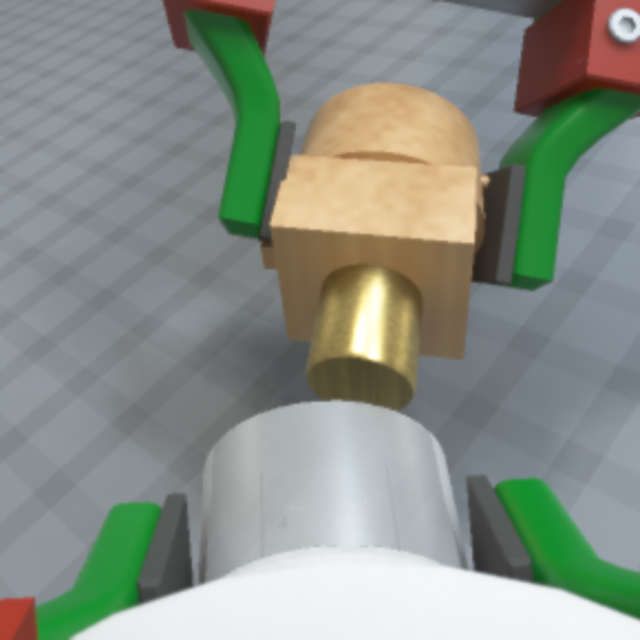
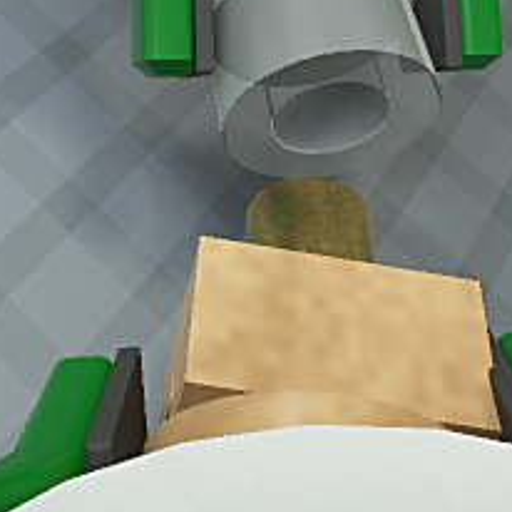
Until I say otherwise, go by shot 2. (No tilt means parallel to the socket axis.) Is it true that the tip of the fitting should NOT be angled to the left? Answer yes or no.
no
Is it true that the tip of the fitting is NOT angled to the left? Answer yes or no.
yes
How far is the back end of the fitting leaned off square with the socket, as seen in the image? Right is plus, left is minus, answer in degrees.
-10°
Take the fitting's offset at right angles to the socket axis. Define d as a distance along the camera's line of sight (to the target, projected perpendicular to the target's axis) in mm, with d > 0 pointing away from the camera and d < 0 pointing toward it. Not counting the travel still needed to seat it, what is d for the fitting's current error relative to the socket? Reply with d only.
-1.2
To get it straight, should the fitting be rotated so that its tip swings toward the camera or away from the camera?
Toward the camera
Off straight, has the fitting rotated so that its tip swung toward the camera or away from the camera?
Away from the camera
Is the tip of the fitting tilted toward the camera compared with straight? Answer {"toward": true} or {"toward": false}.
{"toward": false}
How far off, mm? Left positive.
5.8 mm
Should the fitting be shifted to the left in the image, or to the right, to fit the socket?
It should be shifted to the right.
